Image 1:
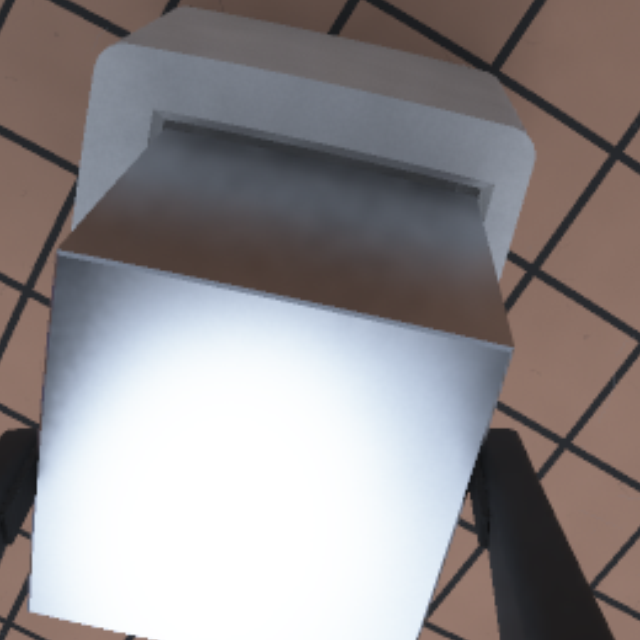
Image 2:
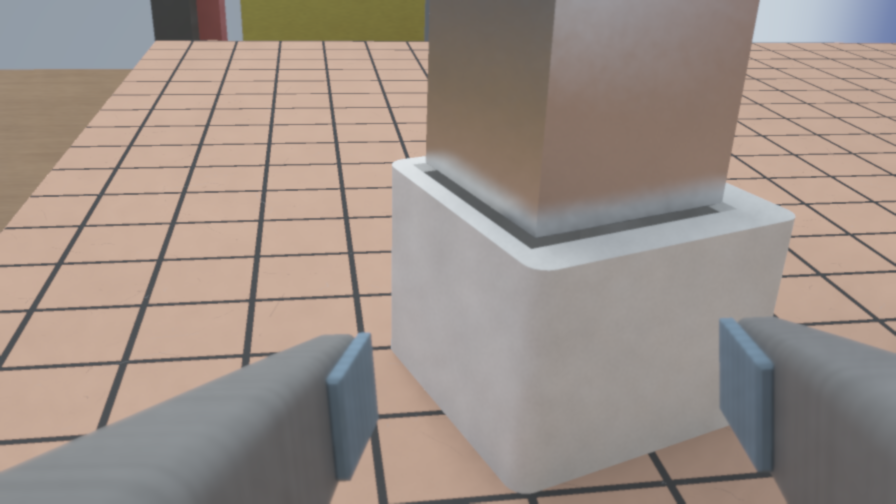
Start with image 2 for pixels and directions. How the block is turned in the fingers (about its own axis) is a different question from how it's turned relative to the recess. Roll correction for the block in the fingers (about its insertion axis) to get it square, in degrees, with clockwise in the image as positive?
-12.9°
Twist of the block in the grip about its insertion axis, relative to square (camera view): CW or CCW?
CW
